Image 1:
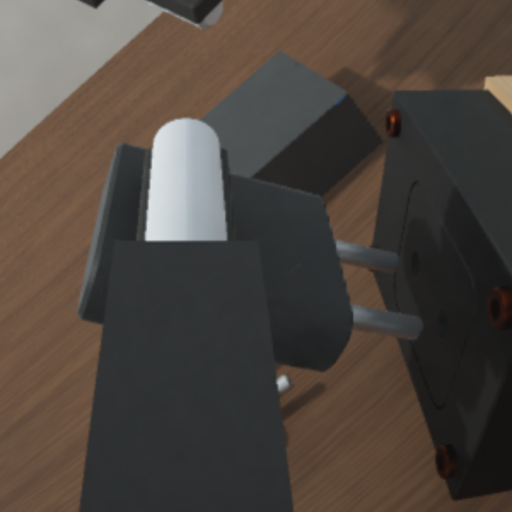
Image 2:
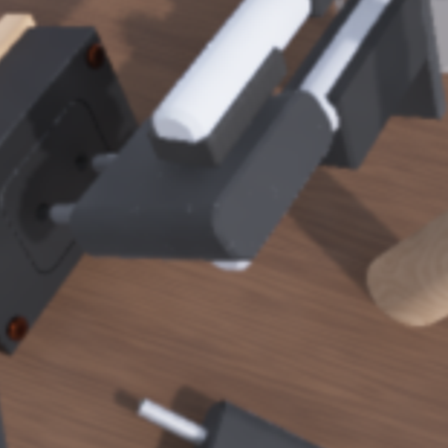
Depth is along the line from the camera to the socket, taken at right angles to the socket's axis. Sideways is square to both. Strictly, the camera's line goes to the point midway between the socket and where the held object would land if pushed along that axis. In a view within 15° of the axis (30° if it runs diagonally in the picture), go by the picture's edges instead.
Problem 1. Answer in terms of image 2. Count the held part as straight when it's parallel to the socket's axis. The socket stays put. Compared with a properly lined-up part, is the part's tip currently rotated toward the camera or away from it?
The tip is rotated 14° away from the camera.
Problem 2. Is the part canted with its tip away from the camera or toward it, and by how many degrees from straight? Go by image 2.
Tip away from the camera, 14°
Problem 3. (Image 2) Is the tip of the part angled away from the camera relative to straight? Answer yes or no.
yes
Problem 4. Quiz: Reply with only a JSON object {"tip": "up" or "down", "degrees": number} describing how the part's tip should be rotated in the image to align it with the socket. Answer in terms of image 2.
{"tip": "up", "degrees": 10}
